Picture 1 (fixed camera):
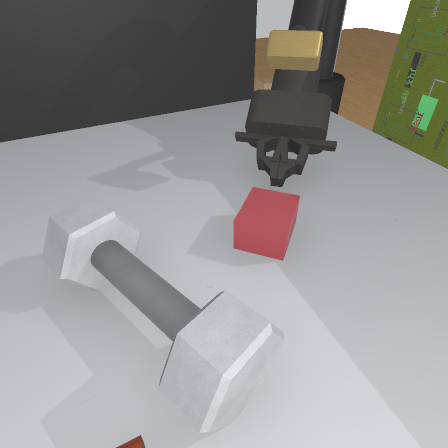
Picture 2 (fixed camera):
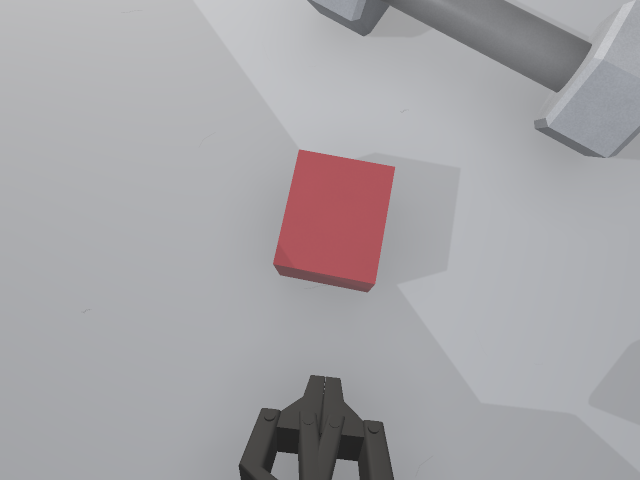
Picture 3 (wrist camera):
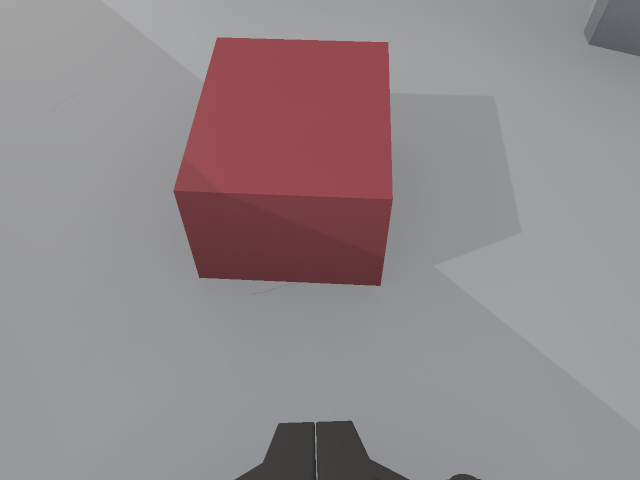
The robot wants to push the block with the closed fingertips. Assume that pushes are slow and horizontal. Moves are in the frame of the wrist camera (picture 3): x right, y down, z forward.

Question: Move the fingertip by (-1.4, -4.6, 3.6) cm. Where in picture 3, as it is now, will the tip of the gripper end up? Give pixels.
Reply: (257, 222)

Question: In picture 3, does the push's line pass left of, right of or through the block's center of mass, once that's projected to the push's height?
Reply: Left of it

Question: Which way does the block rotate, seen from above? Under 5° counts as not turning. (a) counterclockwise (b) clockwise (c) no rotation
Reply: b

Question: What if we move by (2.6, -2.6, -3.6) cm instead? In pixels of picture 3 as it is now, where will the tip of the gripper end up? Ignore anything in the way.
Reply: (542, 381)
